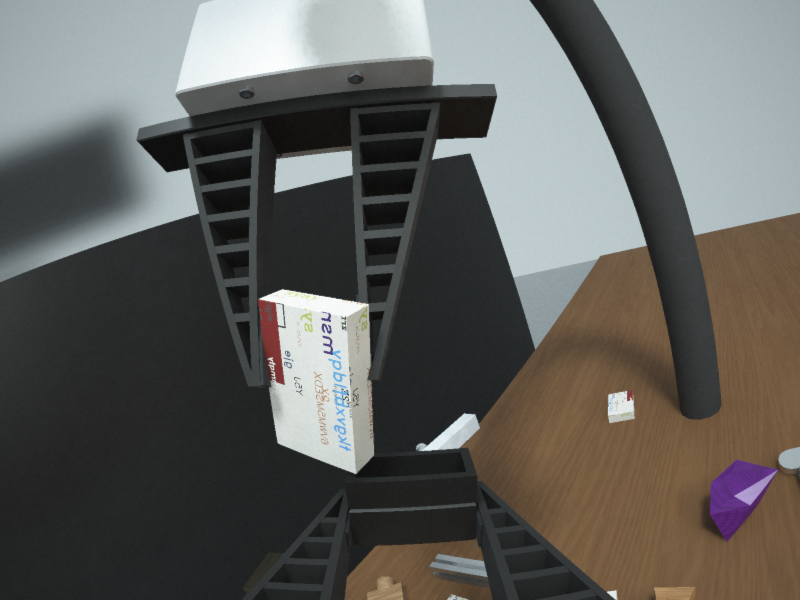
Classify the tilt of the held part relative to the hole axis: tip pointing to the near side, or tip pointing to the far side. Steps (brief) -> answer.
If it were straight, the held part would be seen about 64° from end-on
It's seen about 53° from end-on
Its rear end leans 64 - 53 = 11° to the near side, so its tip points to the far side
So: far side

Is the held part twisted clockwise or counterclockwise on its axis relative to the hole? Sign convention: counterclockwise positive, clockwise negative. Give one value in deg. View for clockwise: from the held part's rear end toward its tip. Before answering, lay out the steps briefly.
Across its tip, its midline runs from (288, 435) to (365, 464)
Matched to the hole, that would run from (278, 448) to (372, 450)
So it's rolled about 28° clockwise
So: -28

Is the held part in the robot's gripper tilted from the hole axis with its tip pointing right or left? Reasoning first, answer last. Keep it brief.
Tip at (324, 450)
30 mm back along its center line: (315, 360)
If it were straight, that would be at (313, 354)
The difference has a component of 3.1 px right
At about 3.59 px/mm, that's 3.1 / 3.59 = 0.9 mm
Its rear end leans asin(0.9 / 30) = 2° that way, so its tip points left
So: left

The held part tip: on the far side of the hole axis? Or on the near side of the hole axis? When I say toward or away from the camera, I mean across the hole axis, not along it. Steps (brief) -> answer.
Tip at (324, 450), hole at (410, 465)
Gap along the axis ≈ 4.6 mm
Pushed straight in, it lands at (326, 463)
Its miss has a component of 8.8 px to the far side
Scale that way ≈ 1.56 px/mm
Offset = 8.8 / 1.56 = 5.6 mm
So: far side

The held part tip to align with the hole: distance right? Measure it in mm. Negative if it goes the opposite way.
25.0

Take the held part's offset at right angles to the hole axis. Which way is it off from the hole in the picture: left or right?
Left

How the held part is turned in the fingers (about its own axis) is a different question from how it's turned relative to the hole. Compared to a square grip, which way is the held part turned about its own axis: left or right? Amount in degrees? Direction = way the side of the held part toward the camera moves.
left, 29°

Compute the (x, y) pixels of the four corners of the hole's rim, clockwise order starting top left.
(359, 457), (460, 452), (466, 471), (355, 477)

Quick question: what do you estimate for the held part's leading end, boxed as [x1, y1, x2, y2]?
[277, 428, 374, 474]

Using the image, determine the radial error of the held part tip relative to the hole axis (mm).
25.6 mm

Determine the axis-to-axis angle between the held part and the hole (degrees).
11°
